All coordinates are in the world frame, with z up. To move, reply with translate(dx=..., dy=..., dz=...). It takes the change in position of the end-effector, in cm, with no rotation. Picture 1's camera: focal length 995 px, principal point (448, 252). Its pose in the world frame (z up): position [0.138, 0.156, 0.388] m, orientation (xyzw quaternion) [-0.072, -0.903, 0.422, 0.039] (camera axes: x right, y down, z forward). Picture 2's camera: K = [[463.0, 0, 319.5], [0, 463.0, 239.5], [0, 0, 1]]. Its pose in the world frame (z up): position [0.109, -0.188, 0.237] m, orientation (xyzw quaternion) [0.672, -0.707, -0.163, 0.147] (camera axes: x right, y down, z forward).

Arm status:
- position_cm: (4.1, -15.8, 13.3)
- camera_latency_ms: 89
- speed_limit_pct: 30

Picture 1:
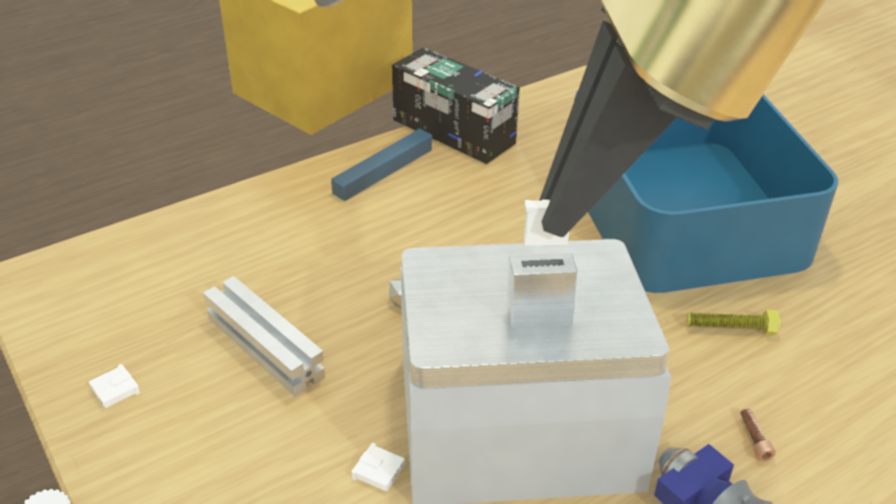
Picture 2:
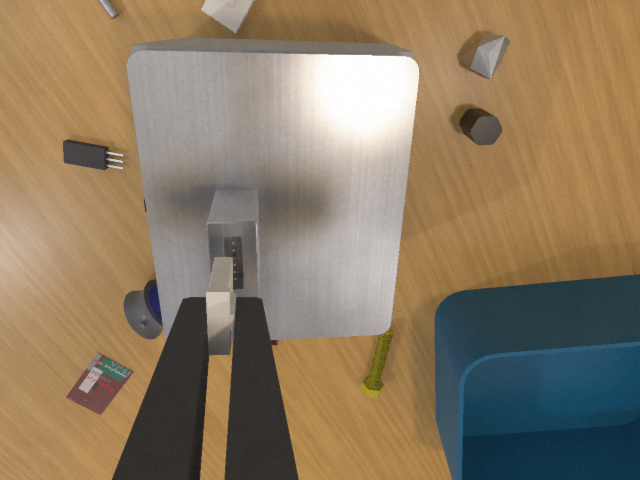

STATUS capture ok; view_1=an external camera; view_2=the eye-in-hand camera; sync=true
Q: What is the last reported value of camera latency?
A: 89 ms
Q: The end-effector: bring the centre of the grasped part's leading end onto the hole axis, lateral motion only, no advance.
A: translate(dx=0.0, dy=-0.2, dz=0.0)
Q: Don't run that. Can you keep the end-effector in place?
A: translate(dx=0.0, dy=0.0, dz=0.0)
